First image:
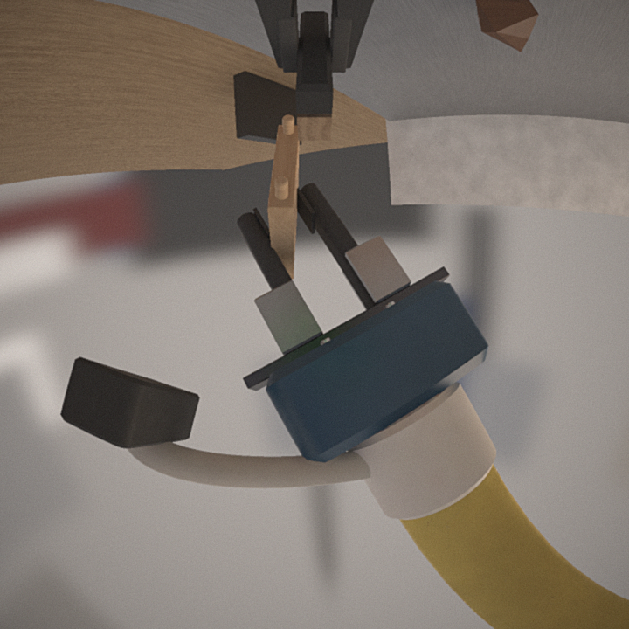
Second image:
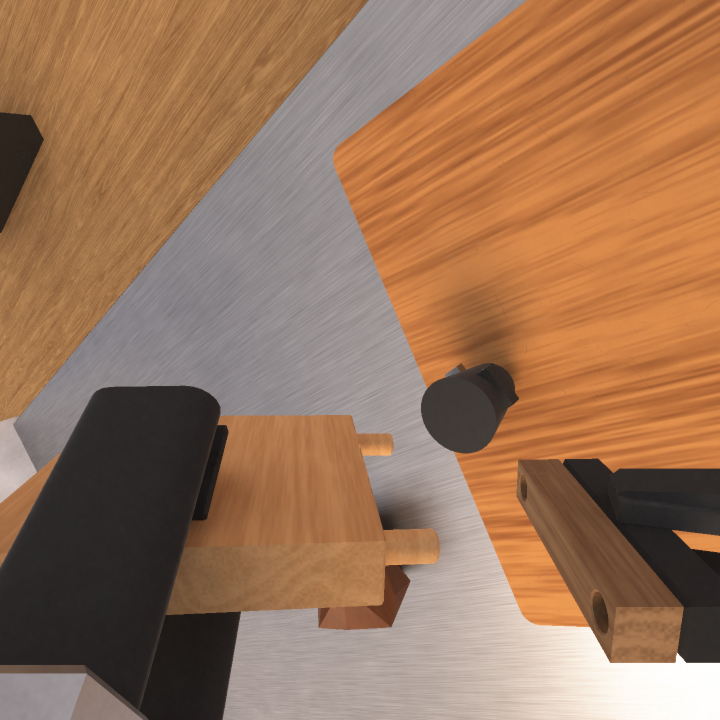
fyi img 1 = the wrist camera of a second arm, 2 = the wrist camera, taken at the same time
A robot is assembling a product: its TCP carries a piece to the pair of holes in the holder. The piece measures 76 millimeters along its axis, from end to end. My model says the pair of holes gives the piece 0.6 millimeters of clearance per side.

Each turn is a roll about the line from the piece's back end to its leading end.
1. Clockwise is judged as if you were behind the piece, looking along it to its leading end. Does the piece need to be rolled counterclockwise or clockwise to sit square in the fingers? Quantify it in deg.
Clockwise, 30 degrees
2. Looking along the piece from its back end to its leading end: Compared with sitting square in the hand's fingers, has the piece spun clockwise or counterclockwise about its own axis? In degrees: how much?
Counterclockwise, 30 degrees
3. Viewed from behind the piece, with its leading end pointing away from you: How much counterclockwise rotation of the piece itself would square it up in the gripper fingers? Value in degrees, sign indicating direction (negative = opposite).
-30
